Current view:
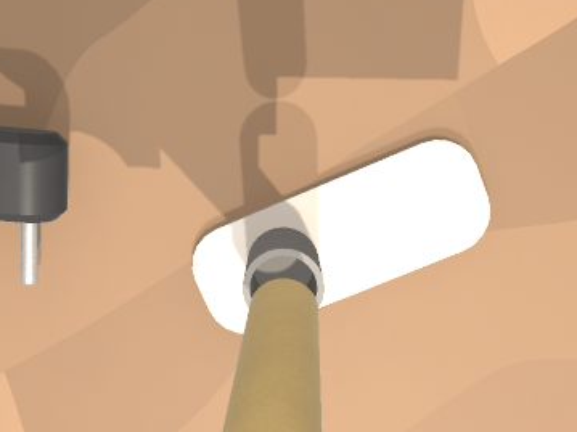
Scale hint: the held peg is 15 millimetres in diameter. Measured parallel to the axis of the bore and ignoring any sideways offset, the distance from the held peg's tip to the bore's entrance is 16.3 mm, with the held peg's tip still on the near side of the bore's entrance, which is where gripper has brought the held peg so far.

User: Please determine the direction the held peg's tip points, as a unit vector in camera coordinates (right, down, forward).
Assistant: [0.06, -0.32, 0.95]
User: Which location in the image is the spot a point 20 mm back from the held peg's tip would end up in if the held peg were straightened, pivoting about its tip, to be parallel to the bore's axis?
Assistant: (284, 342)
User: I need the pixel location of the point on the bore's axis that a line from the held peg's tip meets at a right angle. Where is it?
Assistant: (283, 309)
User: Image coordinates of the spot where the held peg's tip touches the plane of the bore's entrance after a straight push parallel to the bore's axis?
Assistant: (283, 290)
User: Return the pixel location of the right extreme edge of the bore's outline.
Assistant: (317, 288)
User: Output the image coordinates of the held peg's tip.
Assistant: (283, 310)
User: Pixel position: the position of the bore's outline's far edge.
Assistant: (283, 320)
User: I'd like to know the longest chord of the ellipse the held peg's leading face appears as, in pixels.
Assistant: 69
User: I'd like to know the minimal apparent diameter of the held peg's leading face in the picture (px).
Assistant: 63
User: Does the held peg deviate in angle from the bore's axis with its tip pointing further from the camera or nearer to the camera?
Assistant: nearer
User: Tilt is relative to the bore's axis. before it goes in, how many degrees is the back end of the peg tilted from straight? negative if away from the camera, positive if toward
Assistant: -5°
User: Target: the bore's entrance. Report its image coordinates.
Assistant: (283, 288)
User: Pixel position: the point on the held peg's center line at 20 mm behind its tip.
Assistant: (280, 350)
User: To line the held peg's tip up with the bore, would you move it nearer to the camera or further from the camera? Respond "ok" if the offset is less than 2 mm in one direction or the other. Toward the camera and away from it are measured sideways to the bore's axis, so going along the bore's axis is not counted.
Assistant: ok
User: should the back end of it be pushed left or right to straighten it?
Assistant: right
